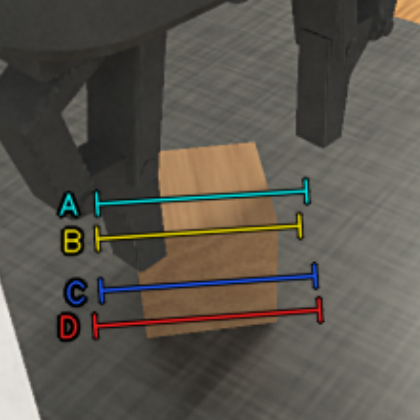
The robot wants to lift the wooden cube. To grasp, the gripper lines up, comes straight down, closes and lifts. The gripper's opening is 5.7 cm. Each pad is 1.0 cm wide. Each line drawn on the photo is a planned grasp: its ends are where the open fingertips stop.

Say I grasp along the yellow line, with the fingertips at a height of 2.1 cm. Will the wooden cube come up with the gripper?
Yes.
